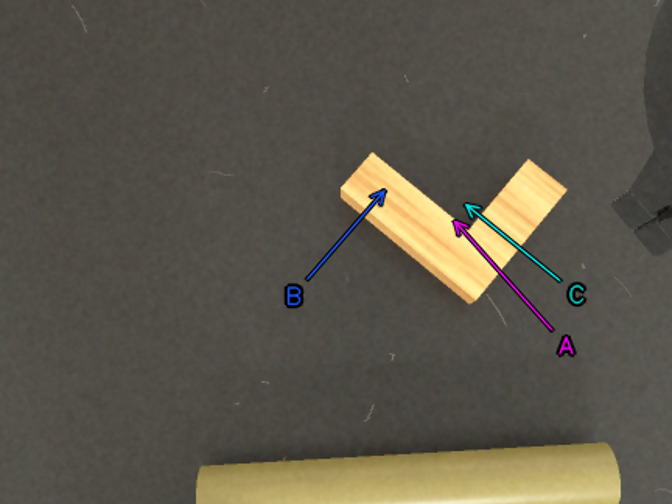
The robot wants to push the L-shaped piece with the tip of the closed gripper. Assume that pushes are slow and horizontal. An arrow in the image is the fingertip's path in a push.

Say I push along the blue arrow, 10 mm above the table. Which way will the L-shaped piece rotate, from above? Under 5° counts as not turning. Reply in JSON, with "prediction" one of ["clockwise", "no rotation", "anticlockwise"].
{"prediction": "clockwise"}
